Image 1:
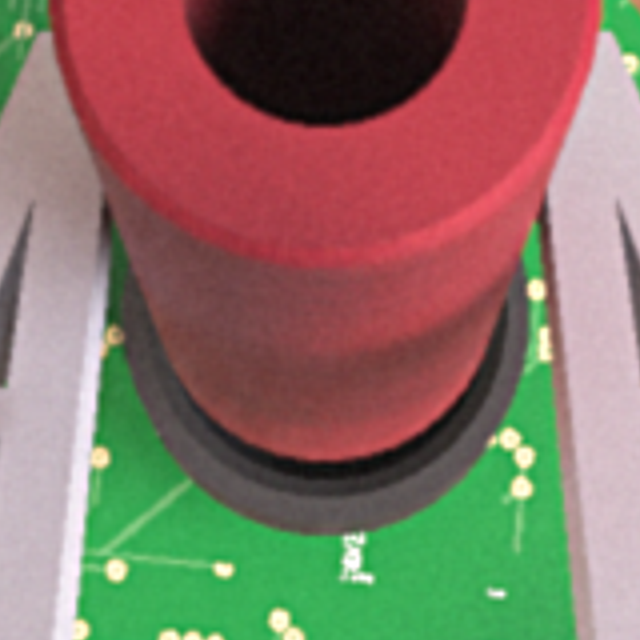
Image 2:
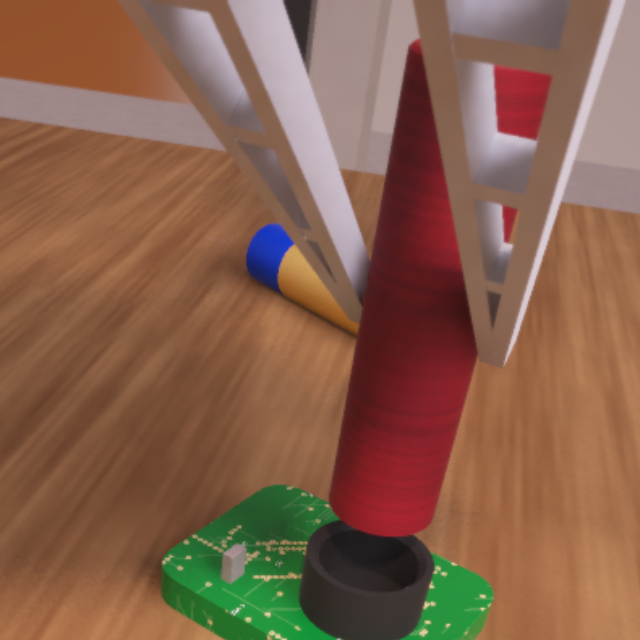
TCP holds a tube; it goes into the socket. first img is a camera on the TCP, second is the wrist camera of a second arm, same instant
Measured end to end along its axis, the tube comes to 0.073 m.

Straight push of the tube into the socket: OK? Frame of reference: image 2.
Yes. It's lined up and straight, so slide it straight in.

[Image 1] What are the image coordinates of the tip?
(325, 283)

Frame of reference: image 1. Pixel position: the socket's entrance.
(326, 310)

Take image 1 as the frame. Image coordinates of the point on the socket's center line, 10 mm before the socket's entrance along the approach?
(326, 287)

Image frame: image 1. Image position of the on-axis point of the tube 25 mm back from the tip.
(325, 211)

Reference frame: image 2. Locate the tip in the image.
(381, 504)

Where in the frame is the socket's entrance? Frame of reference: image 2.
(370, 555)

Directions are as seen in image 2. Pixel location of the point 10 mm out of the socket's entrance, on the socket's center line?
(379, 513)

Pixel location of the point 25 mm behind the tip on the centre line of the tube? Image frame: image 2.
(408, 382)

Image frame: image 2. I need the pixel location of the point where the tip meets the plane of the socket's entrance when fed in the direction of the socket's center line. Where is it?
(369, 555)

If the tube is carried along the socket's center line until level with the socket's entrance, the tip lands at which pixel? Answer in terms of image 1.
(325, 311)
